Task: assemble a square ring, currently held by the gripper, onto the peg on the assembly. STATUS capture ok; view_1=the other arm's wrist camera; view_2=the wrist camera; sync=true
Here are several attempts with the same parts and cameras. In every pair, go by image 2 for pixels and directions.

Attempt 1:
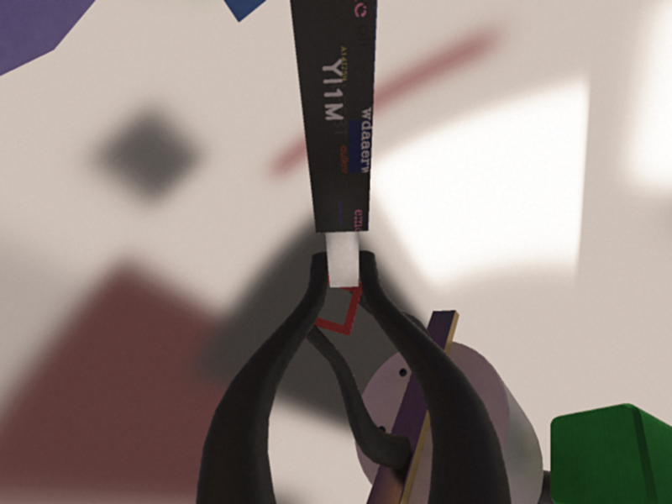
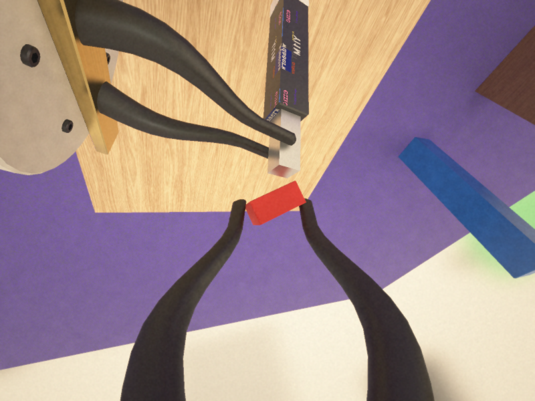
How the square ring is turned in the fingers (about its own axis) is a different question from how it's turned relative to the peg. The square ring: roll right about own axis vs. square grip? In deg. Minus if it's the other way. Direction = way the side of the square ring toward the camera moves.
+14
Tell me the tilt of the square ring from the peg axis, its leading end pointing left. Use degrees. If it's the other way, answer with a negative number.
+28
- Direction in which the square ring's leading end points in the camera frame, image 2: [-0.43, -0.90, 0.02]

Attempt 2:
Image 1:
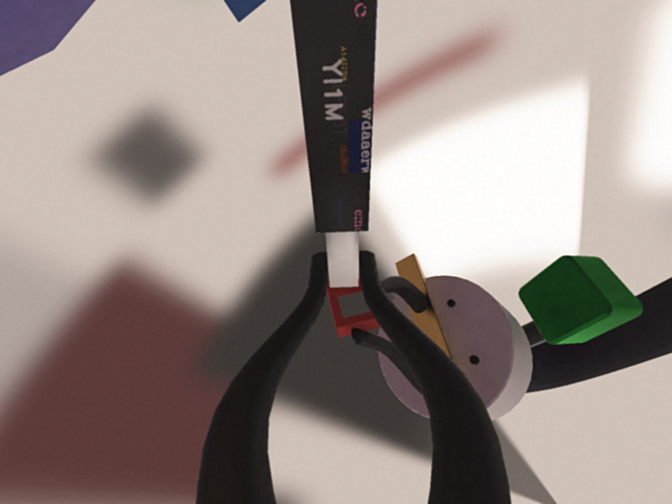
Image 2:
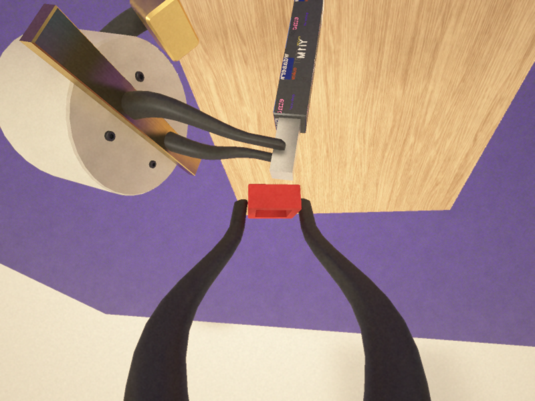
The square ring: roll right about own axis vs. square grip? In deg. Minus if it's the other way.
+6
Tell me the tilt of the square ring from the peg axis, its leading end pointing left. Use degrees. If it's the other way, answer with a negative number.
+10
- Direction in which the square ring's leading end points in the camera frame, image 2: [-0.01, -0.96, 0.28]

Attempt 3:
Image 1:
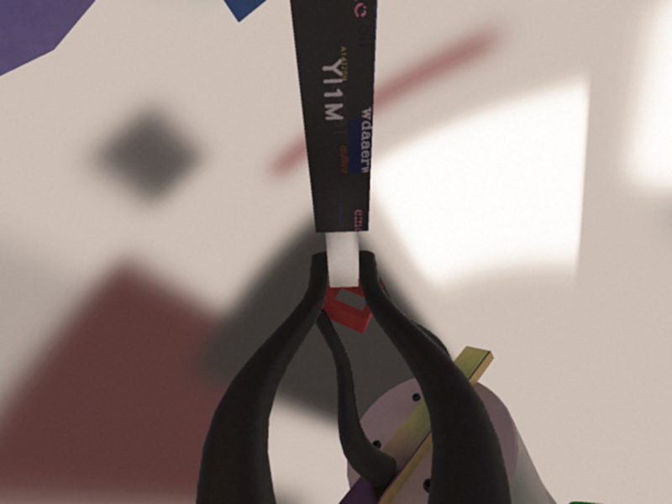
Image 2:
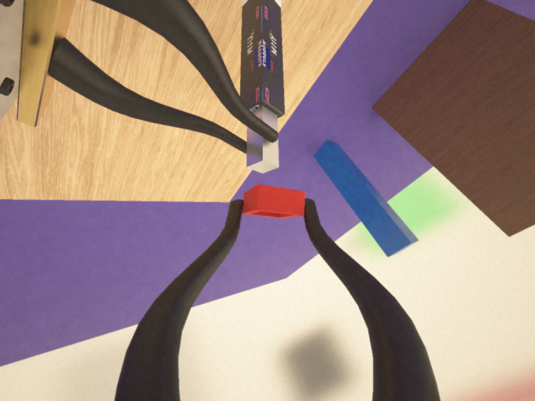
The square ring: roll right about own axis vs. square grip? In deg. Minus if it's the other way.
+22
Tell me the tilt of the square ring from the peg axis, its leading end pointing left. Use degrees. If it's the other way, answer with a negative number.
-5
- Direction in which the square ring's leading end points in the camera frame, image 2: [0.07, -0.98, 0.19]

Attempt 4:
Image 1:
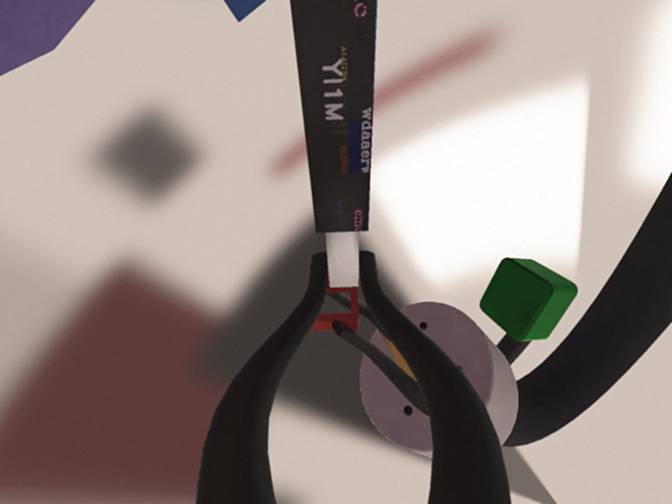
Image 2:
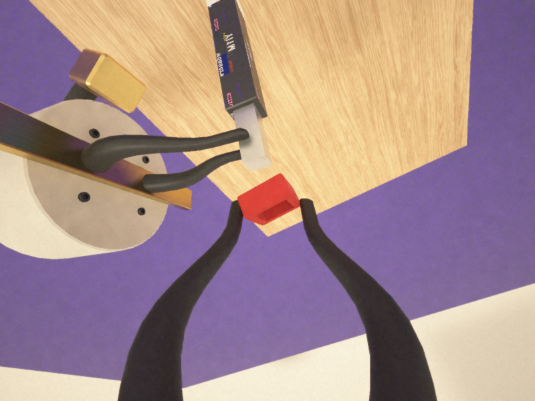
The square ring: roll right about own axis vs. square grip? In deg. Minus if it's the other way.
-20
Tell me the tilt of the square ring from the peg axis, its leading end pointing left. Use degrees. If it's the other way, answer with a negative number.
+11
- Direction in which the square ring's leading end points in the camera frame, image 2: [-0.38, -0.84, 0.37]

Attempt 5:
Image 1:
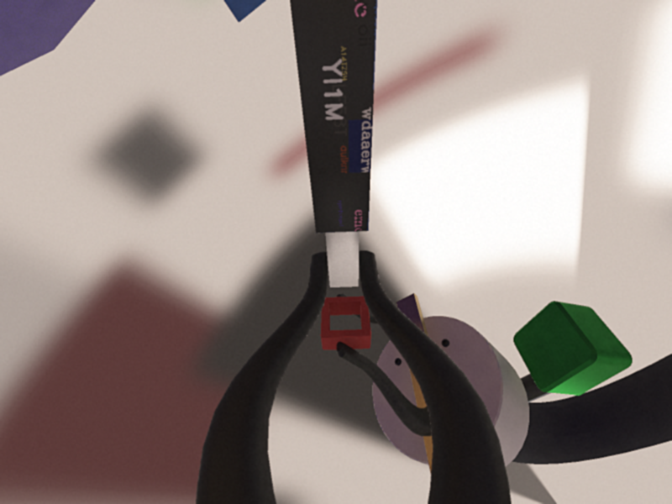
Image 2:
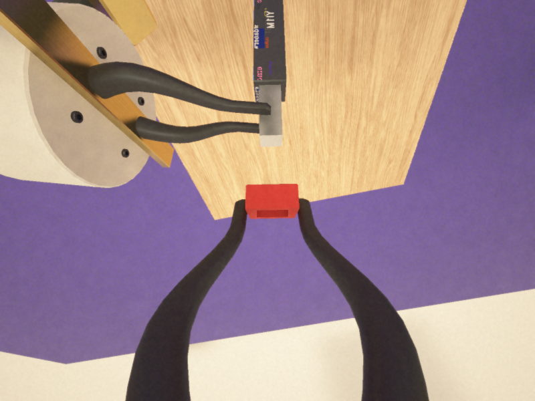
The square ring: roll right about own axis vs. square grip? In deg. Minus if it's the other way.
0
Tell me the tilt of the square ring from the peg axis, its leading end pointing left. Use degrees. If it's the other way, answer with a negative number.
0
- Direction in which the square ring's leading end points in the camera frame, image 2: [-0.01, -0.96, 0.28]
